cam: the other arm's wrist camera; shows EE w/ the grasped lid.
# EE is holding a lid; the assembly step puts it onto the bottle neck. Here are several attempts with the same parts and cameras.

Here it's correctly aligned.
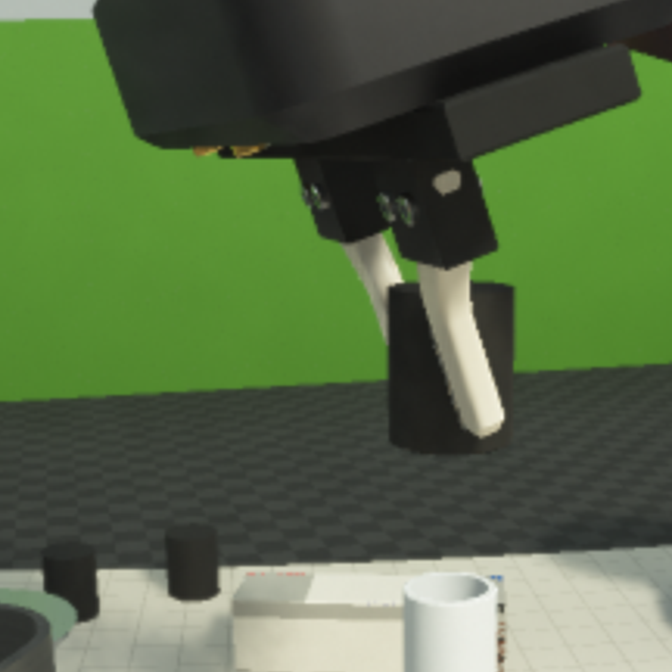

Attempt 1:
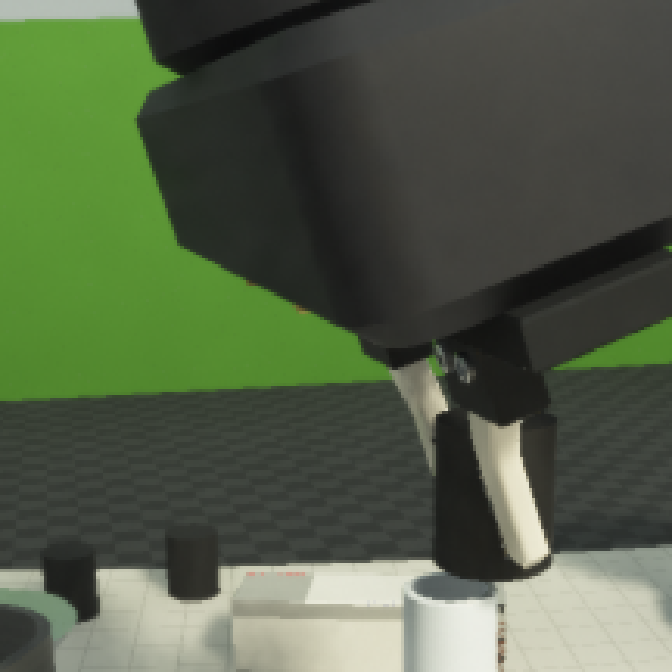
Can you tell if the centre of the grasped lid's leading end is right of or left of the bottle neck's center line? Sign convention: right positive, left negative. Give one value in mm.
6.9

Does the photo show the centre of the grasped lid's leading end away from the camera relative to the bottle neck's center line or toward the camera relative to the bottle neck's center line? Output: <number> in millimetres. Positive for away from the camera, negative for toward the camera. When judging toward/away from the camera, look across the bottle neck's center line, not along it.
3.1

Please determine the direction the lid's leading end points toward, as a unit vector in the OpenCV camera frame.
[-0.01, 0.99, 0.17]

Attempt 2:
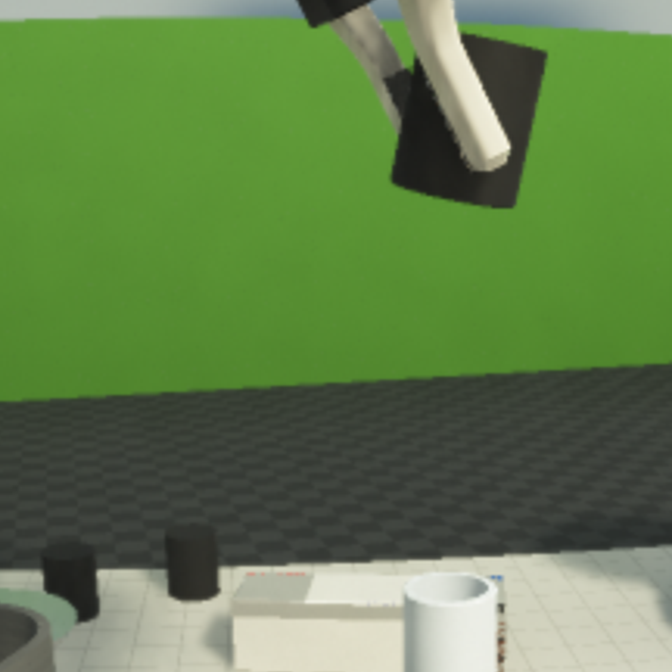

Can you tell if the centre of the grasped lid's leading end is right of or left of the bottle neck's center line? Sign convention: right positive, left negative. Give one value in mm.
0.1

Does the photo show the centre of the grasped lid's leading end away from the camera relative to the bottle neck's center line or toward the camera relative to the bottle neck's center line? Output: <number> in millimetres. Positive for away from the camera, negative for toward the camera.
0.4

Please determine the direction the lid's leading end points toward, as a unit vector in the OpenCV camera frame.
[-0.20, 0.95, 0.24]

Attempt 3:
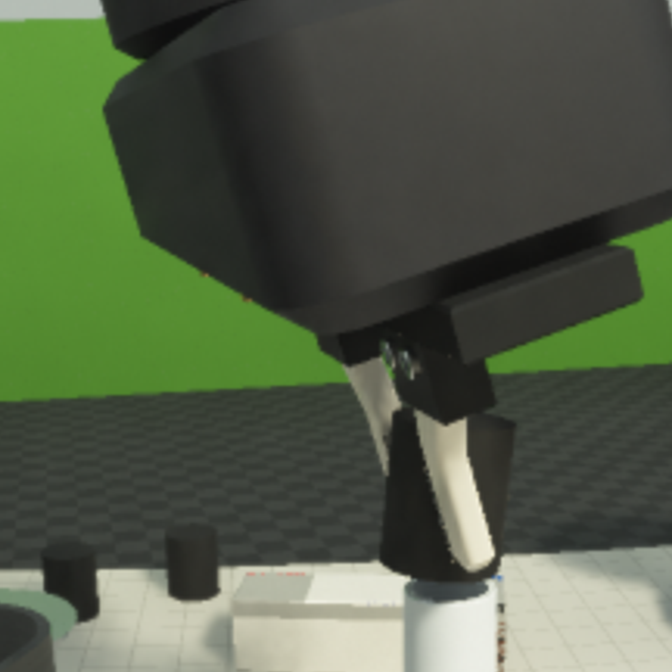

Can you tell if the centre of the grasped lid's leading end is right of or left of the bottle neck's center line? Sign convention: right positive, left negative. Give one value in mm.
-1.8

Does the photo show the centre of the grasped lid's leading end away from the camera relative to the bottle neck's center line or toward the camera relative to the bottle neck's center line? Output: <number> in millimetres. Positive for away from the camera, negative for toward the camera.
-0.2

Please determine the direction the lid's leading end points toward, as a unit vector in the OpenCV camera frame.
[-0.10, 0.99, 0.12]

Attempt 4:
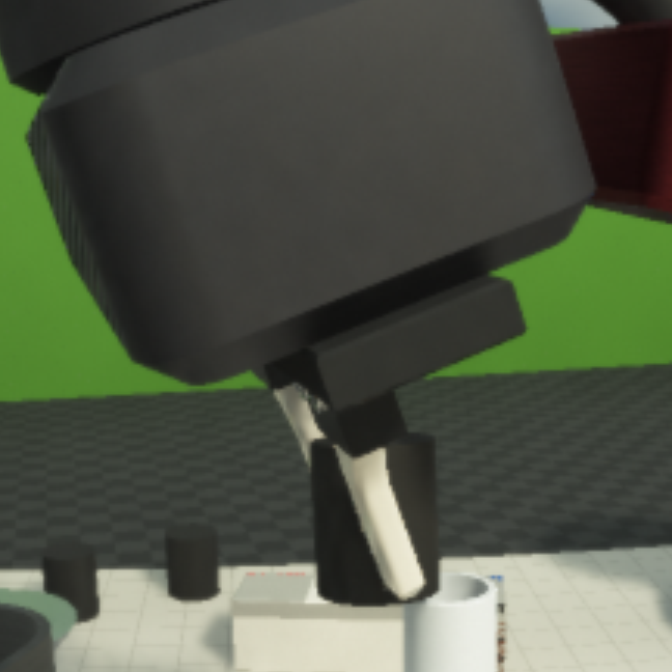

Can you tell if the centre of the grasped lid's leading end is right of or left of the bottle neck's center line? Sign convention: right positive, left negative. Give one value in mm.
-11.4

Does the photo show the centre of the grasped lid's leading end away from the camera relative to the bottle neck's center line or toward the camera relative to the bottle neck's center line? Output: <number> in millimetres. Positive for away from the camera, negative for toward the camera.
-5.4

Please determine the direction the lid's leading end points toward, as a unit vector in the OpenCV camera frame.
[0.03, 1.00, 0.05]

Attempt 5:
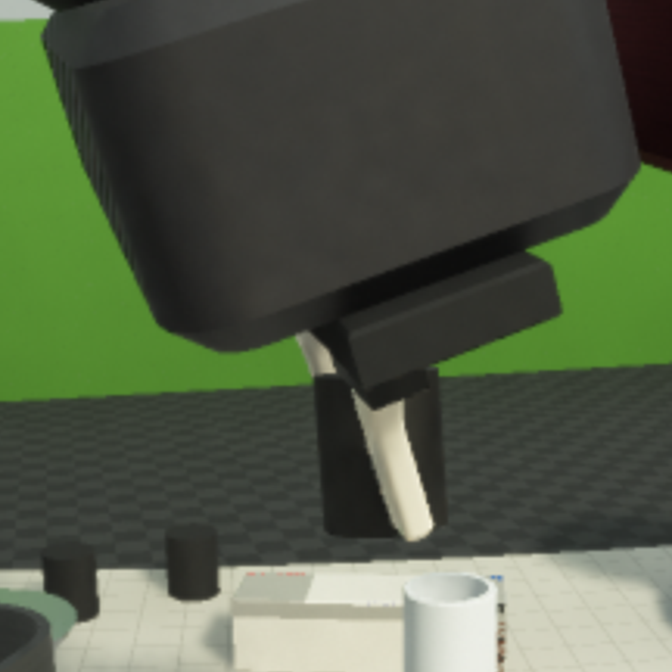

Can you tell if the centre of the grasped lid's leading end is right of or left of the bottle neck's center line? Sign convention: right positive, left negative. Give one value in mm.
-10.1

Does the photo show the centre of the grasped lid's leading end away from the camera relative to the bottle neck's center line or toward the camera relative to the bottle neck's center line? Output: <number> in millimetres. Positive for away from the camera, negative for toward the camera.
-4.0

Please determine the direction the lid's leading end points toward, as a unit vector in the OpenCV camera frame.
[0.06, 1.00, 0.05]

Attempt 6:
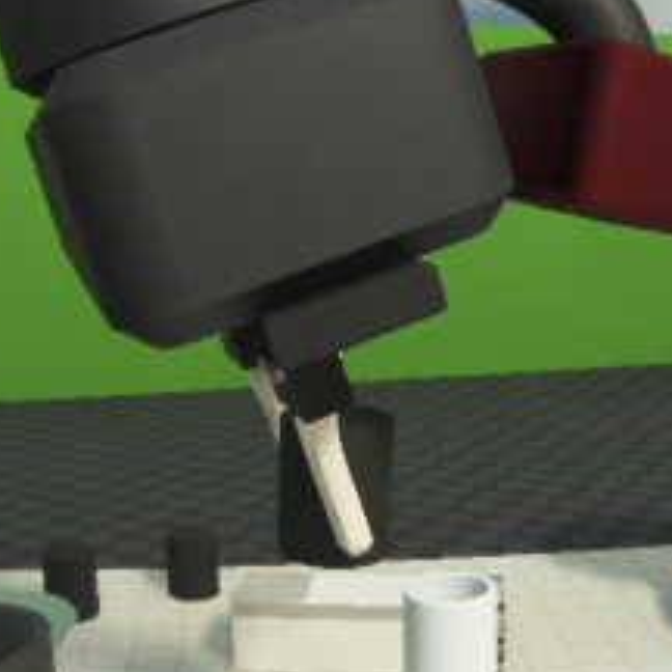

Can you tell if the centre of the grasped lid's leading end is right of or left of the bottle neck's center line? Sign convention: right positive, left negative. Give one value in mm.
-19.6

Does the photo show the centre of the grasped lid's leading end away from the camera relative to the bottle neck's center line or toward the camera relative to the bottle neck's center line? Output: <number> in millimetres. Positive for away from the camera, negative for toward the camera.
15.4

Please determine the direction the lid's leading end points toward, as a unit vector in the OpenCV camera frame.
[-0.05, 0.99, 0.16]

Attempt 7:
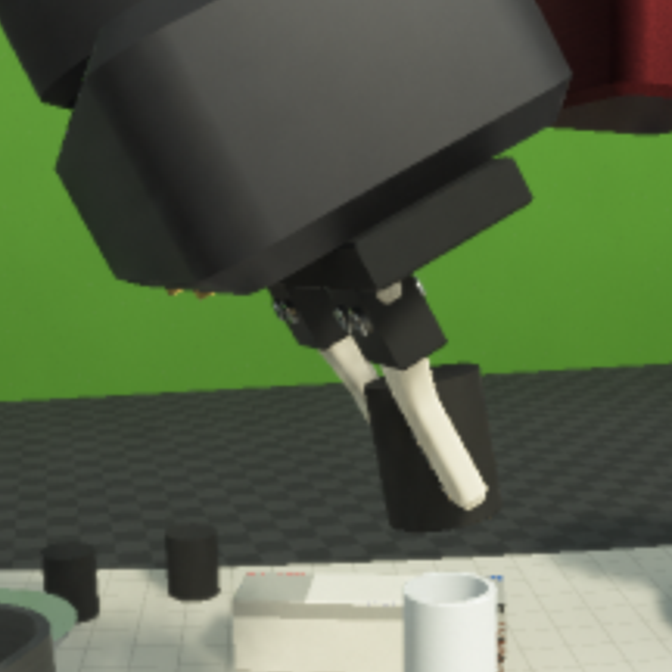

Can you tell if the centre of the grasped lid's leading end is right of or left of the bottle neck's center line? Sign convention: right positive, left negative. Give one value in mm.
-0.7

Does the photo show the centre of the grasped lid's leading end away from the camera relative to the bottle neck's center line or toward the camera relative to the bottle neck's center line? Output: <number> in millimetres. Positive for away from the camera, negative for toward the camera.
11.2

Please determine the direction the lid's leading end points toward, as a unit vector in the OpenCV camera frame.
[0.17, 0.98, 0.14]
